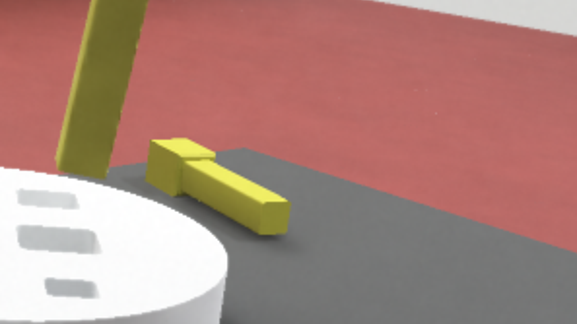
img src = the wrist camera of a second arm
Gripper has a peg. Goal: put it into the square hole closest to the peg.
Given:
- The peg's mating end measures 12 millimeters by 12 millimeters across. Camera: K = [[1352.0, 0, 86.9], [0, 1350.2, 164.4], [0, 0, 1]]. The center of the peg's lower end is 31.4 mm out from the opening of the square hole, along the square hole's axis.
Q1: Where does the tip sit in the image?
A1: (80, 168)

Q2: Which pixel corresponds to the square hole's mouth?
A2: (71, 288)

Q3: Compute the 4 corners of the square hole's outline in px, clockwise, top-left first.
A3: (42, 277), (95, 280), (101, 299), (46, 296)

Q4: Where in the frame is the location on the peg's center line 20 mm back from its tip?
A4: (98, 90)

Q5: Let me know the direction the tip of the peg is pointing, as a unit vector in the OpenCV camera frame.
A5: [-0.22, 0.93, 0.28]

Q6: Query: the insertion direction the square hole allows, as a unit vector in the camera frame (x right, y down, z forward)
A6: [-0.11, 0.96, 0.25]

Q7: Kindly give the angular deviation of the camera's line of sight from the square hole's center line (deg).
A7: 70

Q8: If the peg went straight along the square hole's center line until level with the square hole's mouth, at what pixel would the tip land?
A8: (66, 288)

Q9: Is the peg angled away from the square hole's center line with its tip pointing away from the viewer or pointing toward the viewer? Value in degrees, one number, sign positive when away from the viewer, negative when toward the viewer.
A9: +2

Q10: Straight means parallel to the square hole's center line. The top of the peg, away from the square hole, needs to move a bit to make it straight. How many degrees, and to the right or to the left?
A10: 6° to the left

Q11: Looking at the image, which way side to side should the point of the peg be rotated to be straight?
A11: Right

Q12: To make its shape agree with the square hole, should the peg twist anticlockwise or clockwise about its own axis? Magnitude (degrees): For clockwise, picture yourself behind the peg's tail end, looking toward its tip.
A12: 1° anticlockwise

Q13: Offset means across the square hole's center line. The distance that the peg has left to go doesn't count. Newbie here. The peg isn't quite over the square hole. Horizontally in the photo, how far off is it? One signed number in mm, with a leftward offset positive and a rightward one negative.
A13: +1.2 mm
